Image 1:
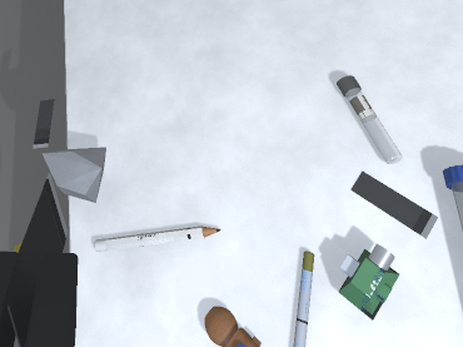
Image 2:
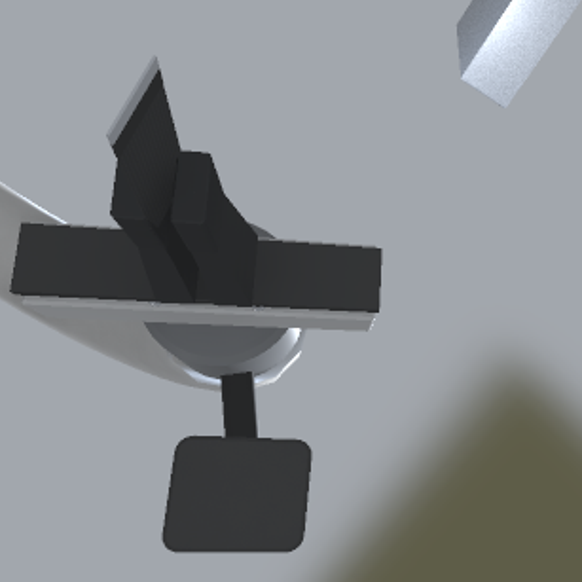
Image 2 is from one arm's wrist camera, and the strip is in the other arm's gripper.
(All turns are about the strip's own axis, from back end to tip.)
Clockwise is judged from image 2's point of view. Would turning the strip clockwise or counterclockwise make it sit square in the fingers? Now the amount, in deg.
Counterclockwise, 18.6°

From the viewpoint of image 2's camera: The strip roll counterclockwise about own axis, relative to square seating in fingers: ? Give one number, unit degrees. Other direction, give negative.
-18.6

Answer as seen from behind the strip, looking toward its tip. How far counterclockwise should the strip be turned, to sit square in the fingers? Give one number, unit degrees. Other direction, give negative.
-18.6

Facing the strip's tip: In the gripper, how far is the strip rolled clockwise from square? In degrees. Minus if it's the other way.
18.6
